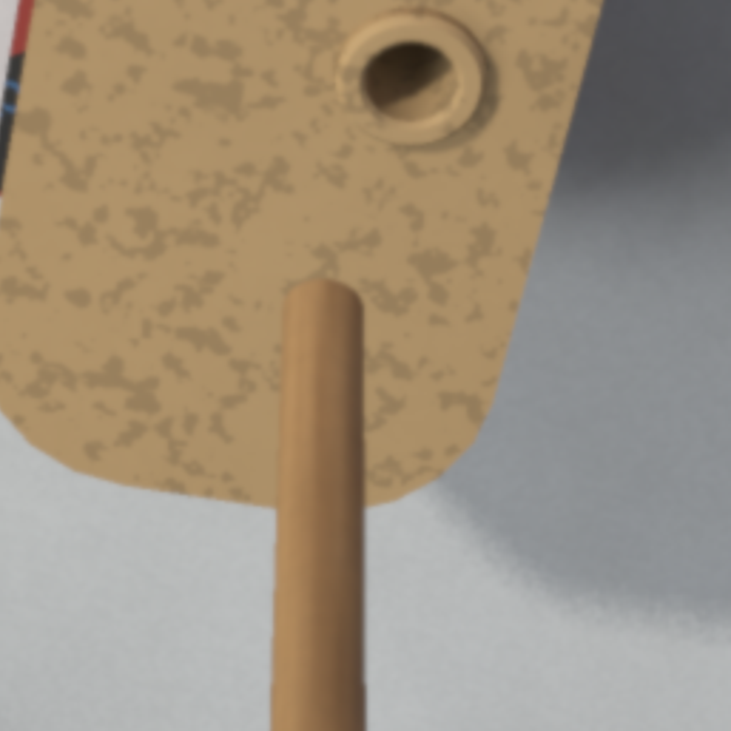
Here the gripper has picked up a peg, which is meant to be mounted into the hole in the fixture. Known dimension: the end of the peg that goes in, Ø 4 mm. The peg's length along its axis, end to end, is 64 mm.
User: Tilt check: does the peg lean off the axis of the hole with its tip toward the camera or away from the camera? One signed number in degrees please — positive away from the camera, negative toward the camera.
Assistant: -7
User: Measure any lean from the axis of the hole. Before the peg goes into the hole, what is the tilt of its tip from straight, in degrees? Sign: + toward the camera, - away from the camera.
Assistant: +7°
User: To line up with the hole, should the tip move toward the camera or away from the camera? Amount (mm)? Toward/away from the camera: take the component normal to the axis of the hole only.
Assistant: Toward, 0.5 mm
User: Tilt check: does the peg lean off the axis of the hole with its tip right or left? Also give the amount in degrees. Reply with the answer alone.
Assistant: Right, 1°
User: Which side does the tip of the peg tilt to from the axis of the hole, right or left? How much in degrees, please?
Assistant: Right, 1°
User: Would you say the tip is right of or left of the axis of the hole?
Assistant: Left
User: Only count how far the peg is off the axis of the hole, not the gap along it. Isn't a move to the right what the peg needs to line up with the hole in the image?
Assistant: Yes
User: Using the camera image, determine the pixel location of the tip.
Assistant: (323, 309)
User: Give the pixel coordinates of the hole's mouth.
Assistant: (411, 85)
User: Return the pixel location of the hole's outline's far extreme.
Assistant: (412, 124)
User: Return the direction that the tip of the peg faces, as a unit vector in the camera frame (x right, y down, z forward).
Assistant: [0.01, -0.55, 0.84]
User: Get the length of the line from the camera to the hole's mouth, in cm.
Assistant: 15.6 cm
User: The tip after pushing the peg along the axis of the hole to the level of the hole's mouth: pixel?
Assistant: (321, 96)
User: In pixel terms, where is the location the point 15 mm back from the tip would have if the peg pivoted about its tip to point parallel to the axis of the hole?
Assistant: (324, 508)
